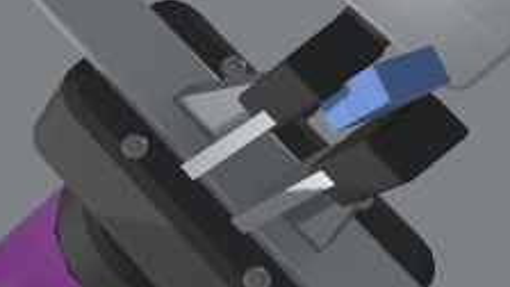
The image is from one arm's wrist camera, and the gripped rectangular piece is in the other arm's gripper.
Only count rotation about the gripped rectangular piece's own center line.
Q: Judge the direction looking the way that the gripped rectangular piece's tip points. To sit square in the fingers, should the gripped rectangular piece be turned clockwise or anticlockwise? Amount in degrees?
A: clockwise, 20 degrees
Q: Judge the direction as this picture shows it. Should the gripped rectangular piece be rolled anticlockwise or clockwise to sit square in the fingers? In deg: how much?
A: anticlockwise, 20 degrees
